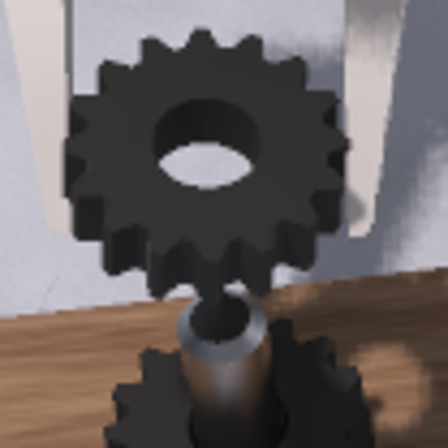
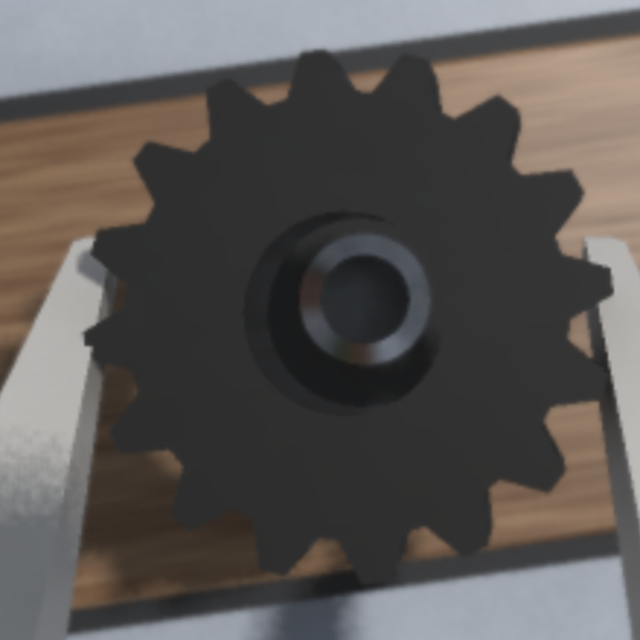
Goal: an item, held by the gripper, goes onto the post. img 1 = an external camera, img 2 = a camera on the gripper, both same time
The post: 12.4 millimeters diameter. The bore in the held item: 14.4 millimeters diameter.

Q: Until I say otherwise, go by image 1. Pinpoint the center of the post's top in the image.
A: (220, 318)
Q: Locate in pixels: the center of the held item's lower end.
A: (204, 187)
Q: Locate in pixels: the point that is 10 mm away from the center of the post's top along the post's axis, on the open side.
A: (213, 277)
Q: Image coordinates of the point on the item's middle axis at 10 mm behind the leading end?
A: (206, 143)
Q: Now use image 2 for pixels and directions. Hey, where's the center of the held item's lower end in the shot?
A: (360, 312)
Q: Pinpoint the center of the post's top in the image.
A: (364, 299)
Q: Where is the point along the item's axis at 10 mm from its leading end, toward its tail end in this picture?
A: (344, 313)
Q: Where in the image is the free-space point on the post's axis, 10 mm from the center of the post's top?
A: (366, 298)
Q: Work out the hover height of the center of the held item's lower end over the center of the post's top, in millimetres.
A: 29.6 mm
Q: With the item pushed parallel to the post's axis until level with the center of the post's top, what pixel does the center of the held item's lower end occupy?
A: (358, 310)
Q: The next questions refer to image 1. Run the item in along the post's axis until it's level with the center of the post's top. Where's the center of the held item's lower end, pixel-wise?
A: (225, 311)
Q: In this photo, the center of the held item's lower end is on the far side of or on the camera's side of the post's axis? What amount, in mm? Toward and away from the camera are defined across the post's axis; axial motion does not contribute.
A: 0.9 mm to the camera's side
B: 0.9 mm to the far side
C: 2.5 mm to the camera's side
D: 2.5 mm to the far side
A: B
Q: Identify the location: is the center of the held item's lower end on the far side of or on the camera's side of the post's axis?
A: Far side
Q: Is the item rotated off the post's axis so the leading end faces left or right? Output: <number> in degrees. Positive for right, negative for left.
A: -7
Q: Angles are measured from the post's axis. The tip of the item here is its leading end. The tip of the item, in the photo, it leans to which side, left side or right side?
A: left
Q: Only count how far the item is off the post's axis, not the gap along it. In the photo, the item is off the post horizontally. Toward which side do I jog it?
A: The left side
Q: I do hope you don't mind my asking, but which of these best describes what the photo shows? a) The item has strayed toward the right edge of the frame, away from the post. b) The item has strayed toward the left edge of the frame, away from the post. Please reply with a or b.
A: a
